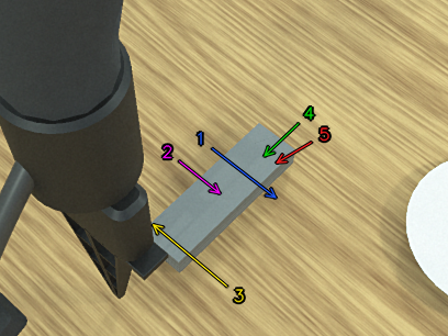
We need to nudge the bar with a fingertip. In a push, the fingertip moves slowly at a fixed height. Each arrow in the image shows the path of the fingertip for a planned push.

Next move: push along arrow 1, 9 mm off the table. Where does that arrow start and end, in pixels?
From (212, 148) to (275, 197)

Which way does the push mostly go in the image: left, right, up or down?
right

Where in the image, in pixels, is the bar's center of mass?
(220, 195)

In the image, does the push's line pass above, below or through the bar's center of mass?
Above it

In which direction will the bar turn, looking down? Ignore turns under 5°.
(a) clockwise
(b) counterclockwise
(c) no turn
a
